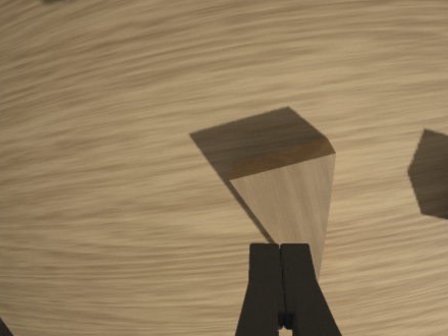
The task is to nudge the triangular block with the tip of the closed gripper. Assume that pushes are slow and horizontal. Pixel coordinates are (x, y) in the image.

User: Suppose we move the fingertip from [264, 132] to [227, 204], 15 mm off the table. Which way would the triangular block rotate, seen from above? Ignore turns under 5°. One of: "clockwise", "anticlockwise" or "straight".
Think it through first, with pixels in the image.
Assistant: In the image, it goes mostly down.
The center of mass is at [294, 207].
The push's line passes left of the center of mass.
Pushing down, left of the center of mass, turns it counterclockwise.
Answer: anticlockwise
